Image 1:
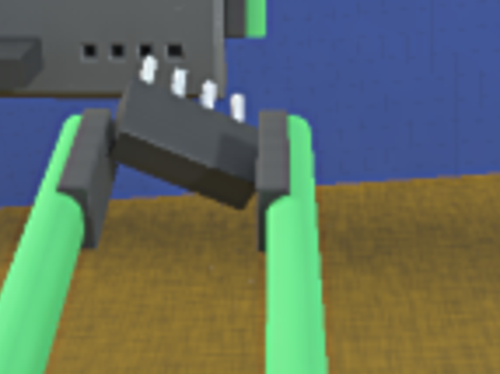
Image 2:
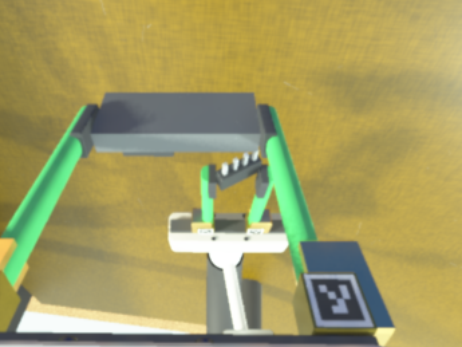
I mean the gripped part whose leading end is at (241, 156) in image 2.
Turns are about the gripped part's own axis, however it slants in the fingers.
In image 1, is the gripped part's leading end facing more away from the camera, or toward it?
away
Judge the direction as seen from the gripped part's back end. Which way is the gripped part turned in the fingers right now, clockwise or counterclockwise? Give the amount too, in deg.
clockwise, 27°
